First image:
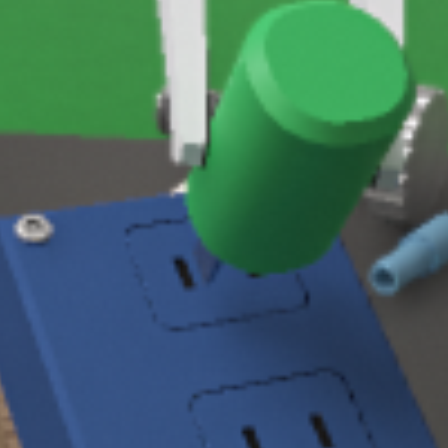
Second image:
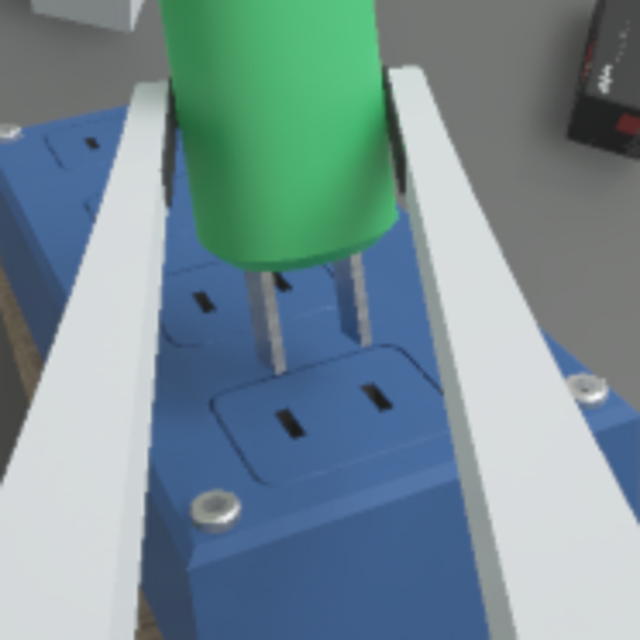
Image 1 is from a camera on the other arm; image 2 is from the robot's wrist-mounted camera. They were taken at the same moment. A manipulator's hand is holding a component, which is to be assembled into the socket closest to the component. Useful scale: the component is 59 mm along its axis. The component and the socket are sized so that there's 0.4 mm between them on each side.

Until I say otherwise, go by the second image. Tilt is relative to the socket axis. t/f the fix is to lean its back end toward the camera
true
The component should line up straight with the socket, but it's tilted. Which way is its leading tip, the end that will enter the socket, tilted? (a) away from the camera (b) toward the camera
b
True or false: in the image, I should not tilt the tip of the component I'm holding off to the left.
False
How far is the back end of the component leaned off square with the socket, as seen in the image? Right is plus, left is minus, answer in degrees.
-2°
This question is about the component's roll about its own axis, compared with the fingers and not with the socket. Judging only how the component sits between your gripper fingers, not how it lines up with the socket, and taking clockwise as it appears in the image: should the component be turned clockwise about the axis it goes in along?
Yes
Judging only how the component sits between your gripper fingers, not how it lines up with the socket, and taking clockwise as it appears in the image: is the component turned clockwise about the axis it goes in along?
No
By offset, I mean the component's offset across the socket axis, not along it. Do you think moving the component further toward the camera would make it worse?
No
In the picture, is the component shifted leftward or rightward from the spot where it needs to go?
It's shifted leftward.
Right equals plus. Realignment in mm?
1.9 mm
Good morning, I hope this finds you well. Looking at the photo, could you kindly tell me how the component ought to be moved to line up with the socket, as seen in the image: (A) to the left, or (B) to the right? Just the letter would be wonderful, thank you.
B
